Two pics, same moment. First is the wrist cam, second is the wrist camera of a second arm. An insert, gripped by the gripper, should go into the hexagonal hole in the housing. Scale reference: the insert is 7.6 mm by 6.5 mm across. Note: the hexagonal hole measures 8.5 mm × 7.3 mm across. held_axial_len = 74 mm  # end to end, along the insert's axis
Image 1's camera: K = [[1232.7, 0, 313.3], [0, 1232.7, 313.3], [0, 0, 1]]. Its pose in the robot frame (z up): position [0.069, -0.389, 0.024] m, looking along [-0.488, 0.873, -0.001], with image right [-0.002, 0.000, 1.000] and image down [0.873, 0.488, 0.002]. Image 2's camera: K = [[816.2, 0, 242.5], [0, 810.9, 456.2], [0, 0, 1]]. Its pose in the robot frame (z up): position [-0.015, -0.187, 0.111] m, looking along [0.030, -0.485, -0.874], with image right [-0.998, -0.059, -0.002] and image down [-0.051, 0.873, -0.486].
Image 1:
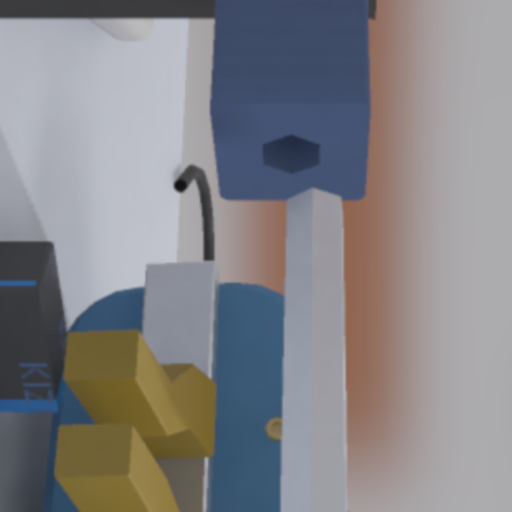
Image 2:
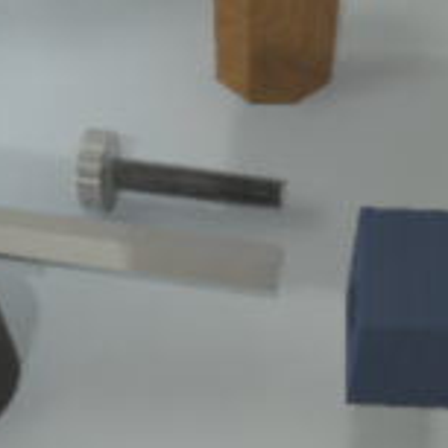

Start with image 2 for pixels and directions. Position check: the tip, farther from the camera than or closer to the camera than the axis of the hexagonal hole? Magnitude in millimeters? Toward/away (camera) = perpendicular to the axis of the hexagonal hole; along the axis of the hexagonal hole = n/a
Closer, 0.2 mm

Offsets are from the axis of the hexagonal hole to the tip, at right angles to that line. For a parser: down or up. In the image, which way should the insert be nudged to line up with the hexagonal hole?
down

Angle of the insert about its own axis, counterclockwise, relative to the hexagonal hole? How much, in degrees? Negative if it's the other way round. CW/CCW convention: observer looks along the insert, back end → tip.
5

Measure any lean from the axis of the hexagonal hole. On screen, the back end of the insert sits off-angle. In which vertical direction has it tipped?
Up

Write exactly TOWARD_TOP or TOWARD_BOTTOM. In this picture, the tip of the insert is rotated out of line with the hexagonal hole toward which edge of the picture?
TOWARD_BOTTOM

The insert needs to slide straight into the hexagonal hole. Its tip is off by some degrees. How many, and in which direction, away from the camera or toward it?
5 degrees, toward the camera.

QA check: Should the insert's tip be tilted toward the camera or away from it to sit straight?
The tip should be tilted 5° away from the camera.
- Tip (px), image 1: x=315, y=208
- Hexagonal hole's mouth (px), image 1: x=291, y=154
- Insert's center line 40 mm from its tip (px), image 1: x=314, y=502
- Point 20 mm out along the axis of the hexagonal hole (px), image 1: x=289, y=289
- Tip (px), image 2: x=279, y=272
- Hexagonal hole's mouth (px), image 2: x=352, y=308
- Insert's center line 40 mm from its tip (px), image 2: x=3, y=233
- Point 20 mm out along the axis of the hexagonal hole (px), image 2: x=209, y=302
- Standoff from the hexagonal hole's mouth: 10.5 mm
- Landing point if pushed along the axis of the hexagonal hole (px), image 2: x=355, y=276
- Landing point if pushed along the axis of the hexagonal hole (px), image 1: x=315, y=139

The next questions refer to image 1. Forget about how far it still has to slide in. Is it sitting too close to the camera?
Yes

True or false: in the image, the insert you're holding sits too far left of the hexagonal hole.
False
